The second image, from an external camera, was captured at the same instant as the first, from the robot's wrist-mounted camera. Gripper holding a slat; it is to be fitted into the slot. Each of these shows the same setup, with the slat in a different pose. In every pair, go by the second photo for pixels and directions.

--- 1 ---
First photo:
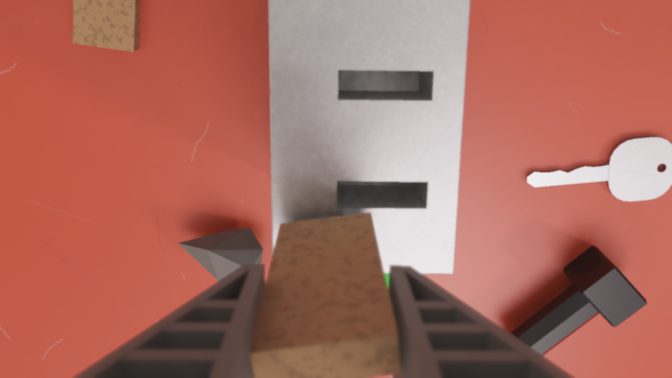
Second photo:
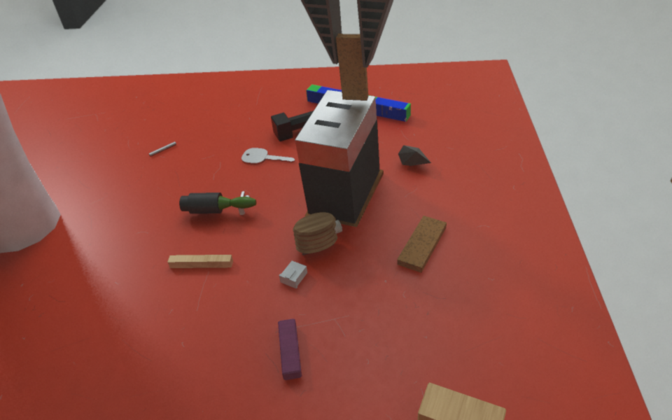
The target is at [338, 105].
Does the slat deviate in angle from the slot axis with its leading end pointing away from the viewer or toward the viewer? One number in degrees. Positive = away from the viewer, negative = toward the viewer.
-1

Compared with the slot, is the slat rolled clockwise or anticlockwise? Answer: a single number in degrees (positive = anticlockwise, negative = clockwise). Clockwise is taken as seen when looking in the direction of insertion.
8

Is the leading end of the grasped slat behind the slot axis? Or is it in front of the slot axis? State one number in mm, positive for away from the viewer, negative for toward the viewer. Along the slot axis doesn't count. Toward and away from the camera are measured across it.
1.9
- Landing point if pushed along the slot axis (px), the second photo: [355, 102]
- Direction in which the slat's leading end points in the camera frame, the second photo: [0.10, 0.71, 0.69]

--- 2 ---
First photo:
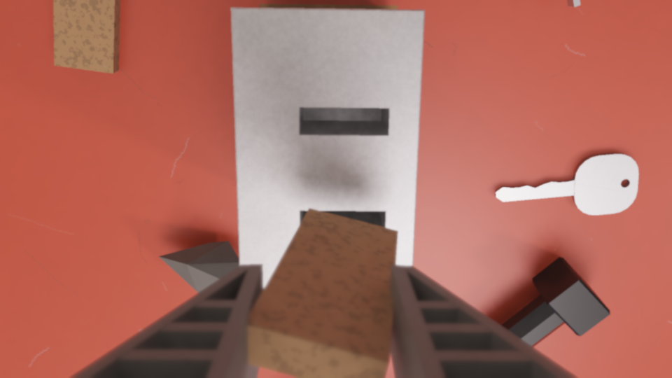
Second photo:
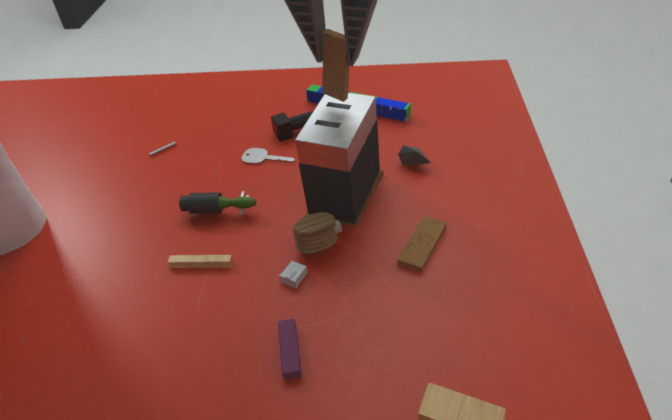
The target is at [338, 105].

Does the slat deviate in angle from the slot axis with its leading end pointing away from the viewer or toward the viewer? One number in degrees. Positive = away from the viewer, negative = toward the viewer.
3

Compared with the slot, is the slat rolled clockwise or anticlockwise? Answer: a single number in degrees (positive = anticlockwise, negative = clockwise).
-12

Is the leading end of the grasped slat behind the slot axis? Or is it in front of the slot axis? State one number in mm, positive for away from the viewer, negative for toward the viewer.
-1.0
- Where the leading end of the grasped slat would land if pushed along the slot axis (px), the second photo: [336, 106]
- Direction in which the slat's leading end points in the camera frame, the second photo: [-0.02, 0.67, 0.74]

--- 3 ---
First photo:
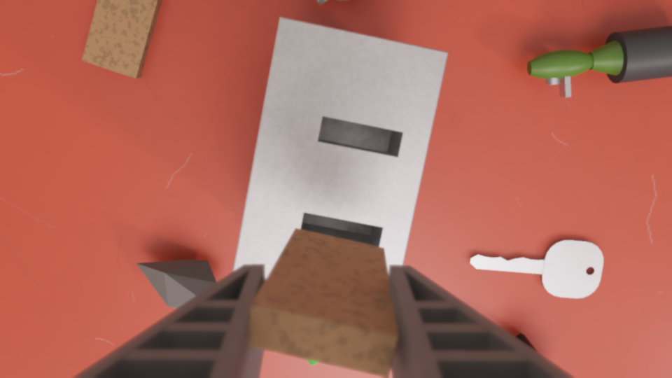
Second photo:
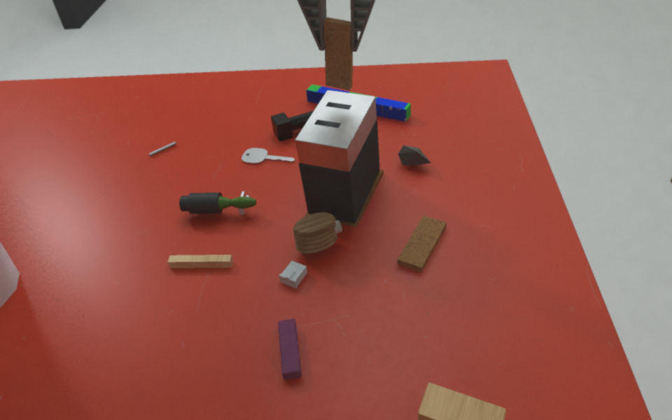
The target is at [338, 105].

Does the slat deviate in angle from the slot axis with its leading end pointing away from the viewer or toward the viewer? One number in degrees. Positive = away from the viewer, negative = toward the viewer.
1

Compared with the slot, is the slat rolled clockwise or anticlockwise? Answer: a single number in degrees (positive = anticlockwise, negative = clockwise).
-1

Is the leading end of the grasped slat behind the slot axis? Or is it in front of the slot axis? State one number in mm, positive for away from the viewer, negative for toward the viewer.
0.4
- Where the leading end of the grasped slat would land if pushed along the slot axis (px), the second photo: [341, 105]
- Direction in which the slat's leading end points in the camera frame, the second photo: [0.01, 0.70, 0.71]

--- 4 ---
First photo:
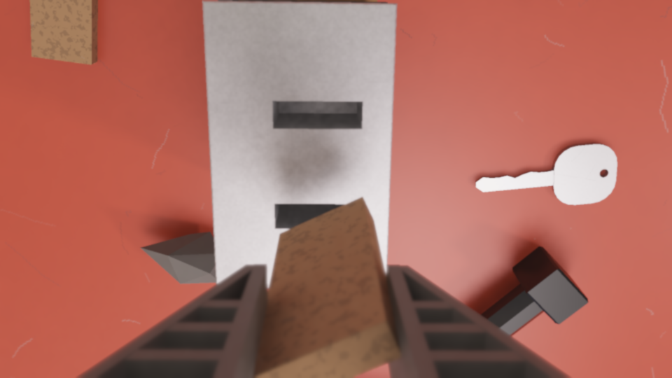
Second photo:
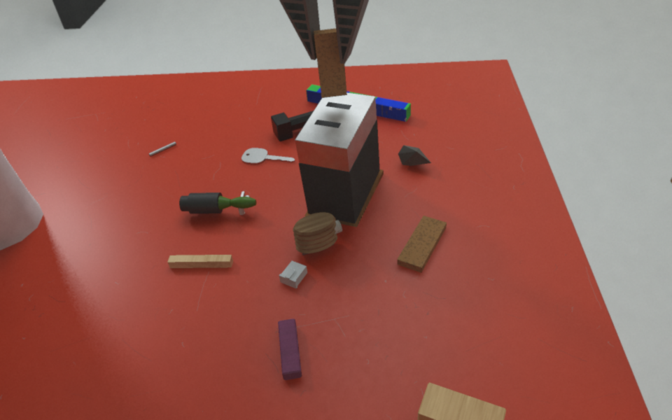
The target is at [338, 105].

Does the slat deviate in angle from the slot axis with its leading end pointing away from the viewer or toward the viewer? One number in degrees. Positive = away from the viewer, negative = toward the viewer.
0

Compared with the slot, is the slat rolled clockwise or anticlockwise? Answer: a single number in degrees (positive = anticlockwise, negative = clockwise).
26

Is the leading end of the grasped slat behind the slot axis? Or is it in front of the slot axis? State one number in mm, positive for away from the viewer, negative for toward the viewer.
-0.7
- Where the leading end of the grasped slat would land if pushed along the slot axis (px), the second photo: [335, 106]
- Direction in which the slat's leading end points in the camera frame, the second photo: [0.08, 0.71, 0.70]
